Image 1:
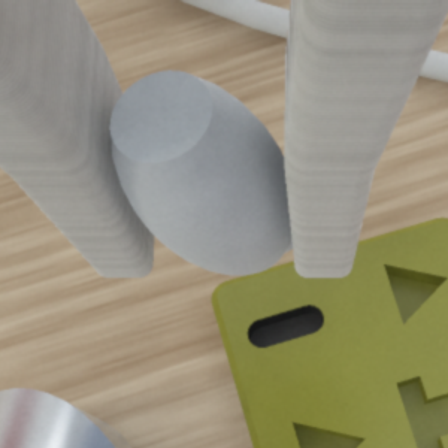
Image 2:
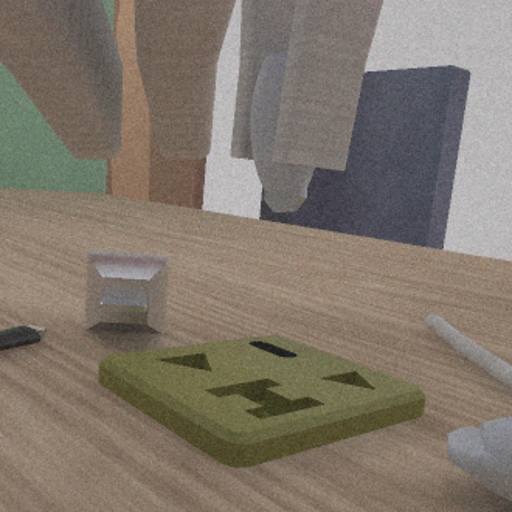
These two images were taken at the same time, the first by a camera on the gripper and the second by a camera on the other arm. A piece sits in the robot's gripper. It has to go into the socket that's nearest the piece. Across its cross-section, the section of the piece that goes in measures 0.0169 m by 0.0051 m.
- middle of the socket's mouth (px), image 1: (285, 326)
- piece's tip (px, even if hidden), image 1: (261, 254)
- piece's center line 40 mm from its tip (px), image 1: (178, 141)
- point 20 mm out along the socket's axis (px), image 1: (277, 297)
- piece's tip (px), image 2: (285, 211)
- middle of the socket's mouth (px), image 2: (272, 349)
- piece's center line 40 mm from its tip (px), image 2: (285, 77)
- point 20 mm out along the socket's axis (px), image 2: (279, 288)
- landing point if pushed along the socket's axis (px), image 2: (271, 348)
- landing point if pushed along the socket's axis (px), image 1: (282, 327)

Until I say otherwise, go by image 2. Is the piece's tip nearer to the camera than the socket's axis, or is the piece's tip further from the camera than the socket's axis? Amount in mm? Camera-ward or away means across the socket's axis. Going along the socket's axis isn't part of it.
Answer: further, 1 mm

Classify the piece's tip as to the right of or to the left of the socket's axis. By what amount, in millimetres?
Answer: left, 1 mm

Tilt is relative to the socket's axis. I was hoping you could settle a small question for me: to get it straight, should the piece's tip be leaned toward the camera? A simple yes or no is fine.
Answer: No

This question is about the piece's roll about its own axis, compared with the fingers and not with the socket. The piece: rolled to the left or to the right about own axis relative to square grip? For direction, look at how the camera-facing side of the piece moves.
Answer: right

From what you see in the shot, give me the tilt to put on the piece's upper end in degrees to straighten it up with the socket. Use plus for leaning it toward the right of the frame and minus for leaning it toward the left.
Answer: 6°

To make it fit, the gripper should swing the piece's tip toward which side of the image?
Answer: Left
